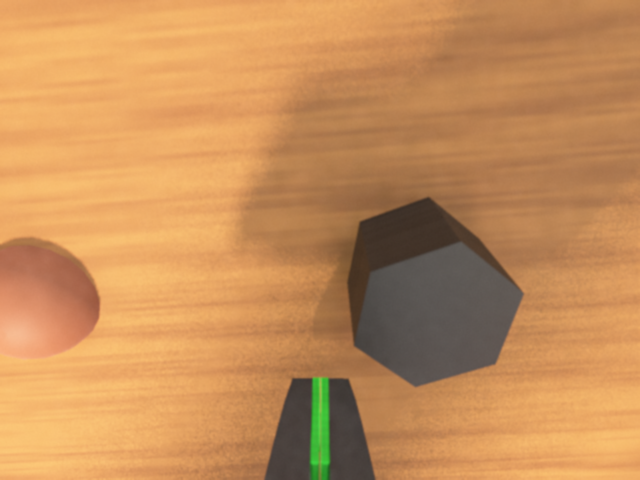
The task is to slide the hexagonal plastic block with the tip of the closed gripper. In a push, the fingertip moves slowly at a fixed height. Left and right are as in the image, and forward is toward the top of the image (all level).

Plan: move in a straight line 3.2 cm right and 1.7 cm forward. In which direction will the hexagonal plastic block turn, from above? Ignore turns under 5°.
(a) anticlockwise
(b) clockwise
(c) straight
a

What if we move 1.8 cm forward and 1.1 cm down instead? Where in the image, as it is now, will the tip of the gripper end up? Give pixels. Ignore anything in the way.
(320, 308)

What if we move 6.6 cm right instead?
(549, 386)
